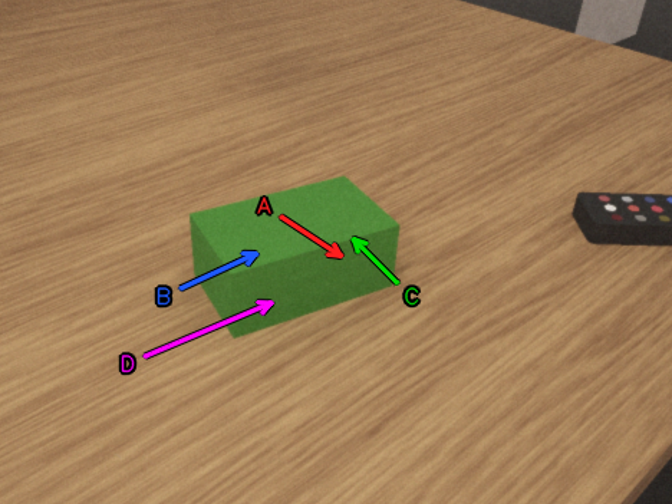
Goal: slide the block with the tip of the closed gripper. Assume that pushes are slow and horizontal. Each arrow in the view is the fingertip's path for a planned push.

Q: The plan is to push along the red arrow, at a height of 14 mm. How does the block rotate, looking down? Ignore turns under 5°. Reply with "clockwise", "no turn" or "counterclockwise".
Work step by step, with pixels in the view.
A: The push goes from (281, 216) to (340, 255).
In the view, it goes mostly right.
The center of mass is at (293, 250). Projected to the push's height, it's at (293, 262).
The push's line passes above the center of mass.
Pushing right, above the center of mass, turns it clockwise.
Answer: clockwise
